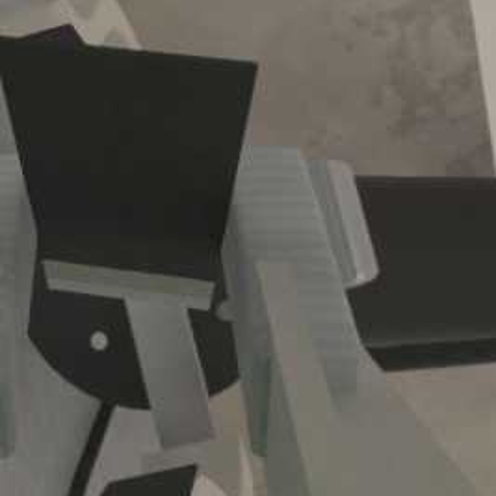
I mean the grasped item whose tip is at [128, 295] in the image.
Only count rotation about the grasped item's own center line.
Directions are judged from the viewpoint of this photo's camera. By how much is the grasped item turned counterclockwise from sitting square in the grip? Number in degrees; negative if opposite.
-9
